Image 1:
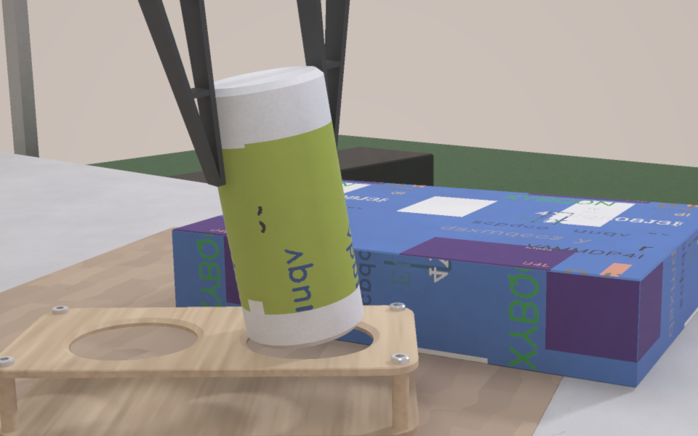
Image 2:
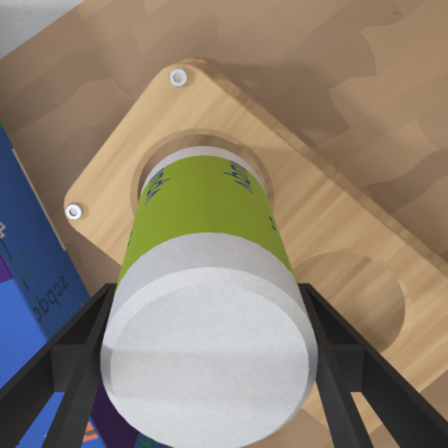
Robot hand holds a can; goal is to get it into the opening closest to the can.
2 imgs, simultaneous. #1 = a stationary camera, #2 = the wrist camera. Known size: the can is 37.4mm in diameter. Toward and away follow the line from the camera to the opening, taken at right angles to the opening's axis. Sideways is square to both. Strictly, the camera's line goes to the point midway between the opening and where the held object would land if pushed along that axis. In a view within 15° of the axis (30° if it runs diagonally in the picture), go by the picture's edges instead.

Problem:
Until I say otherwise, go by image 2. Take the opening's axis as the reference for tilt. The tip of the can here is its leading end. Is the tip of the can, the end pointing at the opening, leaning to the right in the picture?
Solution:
No

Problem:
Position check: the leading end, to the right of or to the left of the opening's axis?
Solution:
Right

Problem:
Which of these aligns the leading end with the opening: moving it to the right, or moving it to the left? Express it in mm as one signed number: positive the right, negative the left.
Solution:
-1.0

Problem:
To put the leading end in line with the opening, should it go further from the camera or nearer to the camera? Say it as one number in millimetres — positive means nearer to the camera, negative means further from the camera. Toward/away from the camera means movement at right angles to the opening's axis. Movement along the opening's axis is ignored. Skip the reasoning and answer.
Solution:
0.0
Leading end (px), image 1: [306, 327]
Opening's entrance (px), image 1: [310, 336]
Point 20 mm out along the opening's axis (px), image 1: [308, 274]
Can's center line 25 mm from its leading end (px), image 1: [292, 252]
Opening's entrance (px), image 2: [201, 200]
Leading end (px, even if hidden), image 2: [202, 204]
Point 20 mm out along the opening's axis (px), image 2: [190, 222]
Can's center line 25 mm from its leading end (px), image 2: [204, 238]
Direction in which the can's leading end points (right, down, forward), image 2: [-0.02, -0.33, 0.94]
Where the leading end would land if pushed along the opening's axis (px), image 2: [204, 201]
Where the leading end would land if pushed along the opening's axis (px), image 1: [306, 336]

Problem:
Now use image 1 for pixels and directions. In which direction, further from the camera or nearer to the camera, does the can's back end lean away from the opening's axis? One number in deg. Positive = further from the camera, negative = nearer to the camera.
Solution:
-3

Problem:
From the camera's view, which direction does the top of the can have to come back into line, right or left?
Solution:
Right

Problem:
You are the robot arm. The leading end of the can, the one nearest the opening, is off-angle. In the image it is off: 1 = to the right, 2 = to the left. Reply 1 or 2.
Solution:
1
